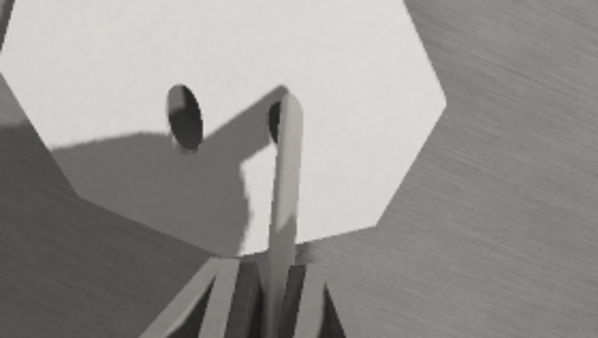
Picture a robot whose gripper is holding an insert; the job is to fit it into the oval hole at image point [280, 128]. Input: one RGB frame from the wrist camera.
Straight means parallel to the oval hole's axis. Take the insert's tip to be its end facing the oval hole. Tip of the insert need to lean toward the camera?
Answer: No

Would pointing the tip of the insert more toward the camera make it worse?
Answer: Yes

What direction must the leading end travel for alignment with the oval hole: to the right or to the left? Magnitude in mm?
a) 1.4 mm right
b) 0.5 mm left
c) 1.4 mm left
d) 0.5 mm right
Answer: c

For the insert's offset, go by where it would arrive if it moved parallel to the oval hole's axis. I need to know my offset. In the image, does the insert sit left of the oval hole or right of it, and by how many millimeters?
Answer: Right of it, 1.4 mm

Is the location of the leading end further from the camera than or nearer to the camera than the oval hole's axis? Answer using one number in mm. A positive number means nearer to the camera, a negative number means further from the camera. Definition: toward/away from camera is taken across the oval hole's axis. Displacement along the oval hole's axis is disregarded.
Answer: 5.7

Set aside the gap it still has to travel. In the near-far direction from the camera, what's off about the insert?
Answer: It's too near the camera.

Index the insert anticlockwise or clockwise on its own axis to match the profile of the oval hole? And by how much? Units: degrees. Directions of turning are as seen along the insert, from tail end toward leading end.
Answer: 3° clockwise
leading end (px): (292, 115)
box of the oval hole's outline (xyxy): [266, 103, 294, 153]
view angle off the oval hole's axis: 38°
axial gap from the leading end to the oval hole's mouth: 3.4 mm
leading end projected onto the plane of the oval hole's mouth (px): (295, 103)
